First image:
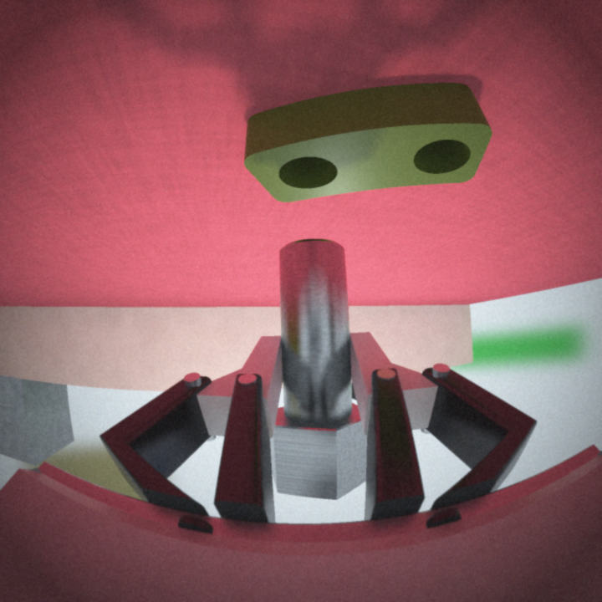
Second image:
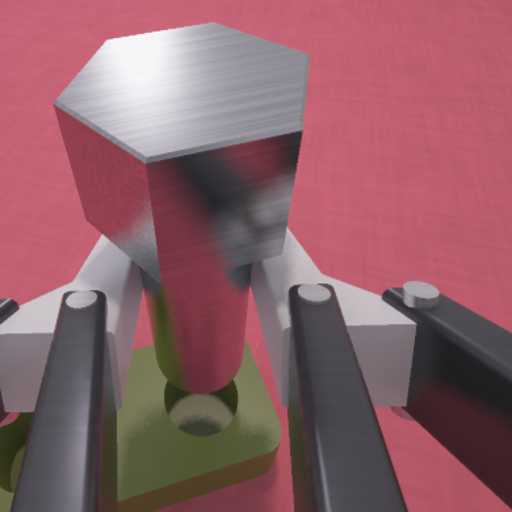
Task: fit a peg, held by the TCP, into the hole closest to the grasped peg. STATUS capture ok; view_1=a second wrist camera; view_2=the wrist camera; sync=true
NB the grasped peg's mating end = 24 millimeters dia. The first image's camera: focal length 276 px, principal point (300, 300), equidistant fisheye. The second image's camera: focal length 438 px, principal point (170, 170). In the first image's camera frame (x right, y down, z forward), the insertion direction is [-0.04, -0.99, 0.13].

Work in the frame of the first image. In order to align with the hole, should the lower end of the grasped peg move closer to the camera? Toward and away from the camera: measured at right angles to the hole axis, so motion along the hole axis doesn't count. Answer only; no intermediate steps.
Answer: No

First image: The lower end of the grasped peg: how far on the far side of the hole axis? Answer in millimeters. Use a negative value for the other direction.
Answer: -1.3

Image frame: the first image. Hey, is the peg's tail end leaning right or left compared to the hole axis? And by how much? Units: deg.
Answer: 0°

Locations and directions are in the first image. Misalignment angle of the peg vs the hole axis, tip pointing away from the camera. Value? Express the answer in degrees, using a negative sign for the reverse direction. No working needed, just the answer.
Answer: 0

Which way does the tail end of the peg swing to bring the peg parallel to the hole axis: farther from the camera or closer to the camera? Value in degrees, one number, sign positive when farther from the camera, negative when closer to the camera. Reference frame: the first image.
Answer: 0
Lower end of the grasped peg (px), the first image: (311, 248)
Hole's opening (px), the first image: (308, 174)
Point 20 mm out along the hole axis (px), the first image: (310, 216)
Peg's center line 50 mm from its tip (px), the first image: (317, 387)
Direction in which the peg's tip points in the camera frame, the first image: [-0.04, -0.99, 0.13]
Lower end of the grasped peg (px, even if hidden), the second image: (199, 350)
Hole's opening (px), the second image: (200, 395)
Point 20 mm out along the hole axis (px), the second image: (199, 367)
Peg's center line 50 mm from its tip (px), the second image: (193, 230)
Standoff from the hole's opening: 33.6 mm
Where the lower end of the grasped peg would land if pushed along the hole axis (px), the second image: (201, 399)
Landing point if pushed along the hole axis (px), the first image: (307, 172)

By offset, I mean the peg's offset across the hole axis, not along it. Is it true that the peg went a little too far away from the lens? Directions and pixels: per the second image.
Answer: No

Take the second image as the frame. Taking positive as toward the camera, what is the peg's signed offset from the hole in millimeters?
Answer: +1.3 mm
